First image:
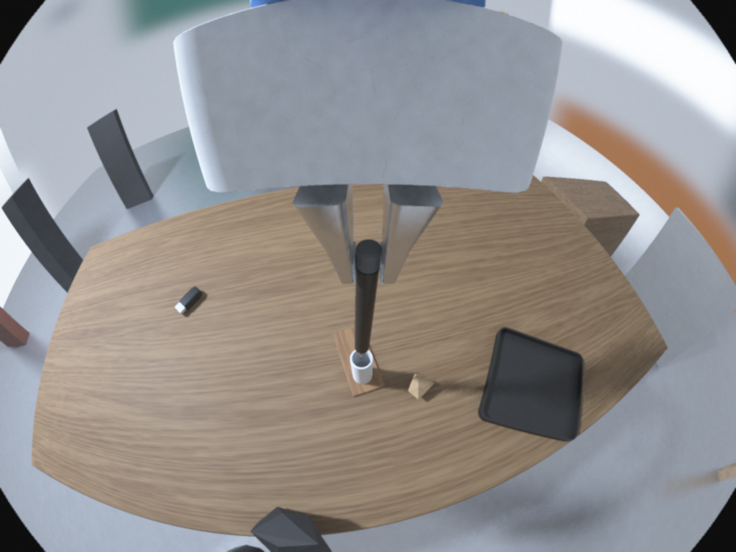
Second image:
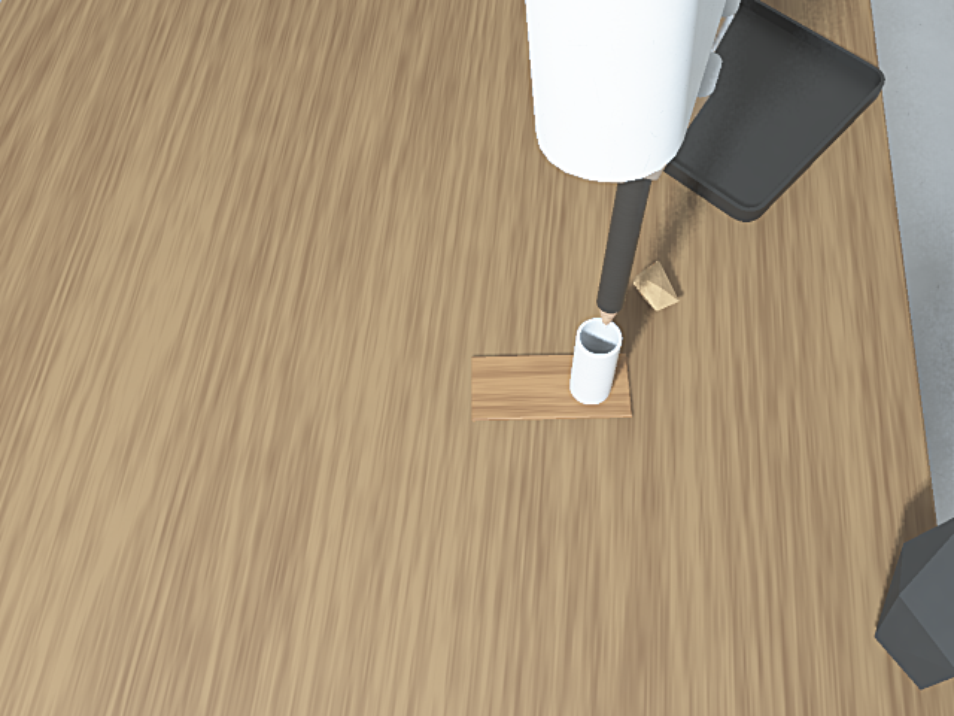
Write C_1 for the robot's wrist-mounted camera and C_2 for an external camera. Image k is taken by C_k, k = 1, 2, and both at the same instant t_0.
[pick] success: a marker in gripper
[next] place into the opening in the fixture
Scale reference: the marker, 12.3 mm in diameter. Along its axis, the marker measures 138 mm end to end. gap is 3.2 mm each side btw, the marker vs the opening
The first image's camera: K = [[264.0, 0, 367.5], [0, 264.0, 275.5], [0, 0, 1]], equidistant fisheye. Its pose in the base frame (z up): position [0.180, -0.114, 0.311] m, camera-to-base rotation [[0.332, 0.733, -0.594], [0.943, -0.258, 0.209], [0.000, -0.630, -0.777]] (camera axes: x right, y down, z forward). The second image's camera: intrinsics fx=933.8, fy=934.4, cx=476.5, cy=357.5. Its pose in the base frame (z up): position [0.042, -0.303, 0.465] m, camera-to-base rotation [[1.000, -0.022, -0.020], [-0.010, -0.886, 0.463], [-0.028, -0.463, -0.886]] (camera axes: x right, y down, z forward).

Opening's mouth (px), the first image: (361, 358)
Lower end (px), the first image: (361, 356)
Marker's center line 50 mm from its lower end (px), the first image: (363, 331)
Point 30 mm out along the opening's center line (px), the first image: (360, 345)
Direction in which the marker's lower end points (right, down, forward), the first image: [-0.05, 0.63, 0.78]
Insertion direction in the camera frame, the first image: [0.00, 0.63, 0.78]
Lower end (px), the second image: (605, 327)
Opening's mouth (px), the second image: (599, 337)
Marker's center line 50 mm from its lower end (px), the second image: (617, 264)
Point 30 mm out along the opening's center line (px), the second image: (605, 304)
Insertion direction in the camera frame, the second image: [0.03, 0.46, 0.89]
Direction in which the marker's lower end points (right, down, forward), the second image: [0.01, 0.50, 0.86]
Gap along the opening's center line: 10.2 mm
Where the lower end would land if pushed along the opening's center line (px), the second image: (603, 338)
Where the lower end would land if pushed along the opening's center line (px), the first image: (361, 360)
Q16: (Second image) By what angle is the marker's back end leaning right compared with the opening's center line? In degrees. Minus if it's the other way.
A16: 0
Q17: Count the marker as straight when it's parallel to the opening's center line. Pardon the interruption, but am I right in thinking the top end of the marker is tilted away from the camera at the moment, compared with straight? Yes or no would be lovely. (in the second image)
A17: Yes
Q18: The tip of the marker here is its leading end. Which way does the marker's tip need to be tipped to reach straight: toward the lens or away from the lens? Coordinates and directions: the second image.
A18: Away from the lens, by 3°.
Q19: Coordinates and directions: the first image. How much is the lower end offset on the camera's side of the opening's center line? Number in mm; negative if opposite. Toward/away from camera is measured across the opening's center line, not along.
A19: 1.8
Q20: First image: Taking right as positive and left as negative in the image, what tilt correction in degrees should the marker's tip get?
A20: 3°
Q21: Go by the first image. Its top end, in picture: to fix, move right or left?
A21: left
